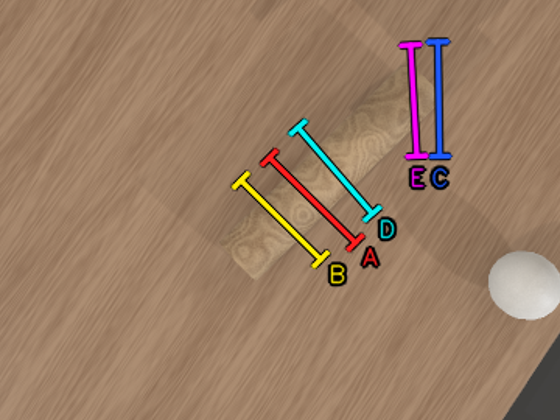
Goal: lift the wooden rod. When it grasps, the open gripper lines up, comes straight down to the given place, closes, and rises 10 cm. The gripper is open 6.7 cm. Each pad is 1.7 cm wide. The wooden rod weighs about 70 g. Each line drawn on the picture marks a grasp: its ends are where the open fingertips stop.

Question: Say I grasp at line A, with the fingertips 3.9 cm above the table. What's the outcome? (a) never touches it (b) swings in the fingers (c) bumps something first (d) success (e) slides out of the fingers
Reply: a
